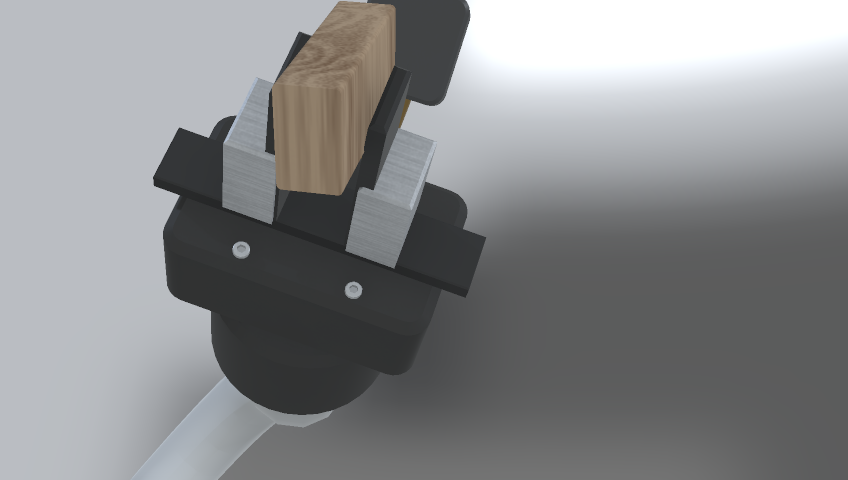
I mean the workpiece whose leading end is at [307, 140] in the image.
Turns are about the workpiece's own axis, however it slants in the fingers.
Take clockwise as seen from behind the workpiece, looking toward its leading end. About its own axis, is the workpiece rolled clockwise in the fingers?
yes

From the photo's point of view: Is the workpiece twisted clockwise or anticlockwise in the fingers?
anticlockwise

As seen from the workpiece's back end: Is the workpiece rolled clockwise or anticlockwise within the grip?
clockwise

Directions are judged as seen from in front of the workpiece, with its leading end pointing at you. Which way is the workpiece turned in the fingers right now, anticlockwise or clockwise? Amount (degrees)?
anticlockwise, 15°
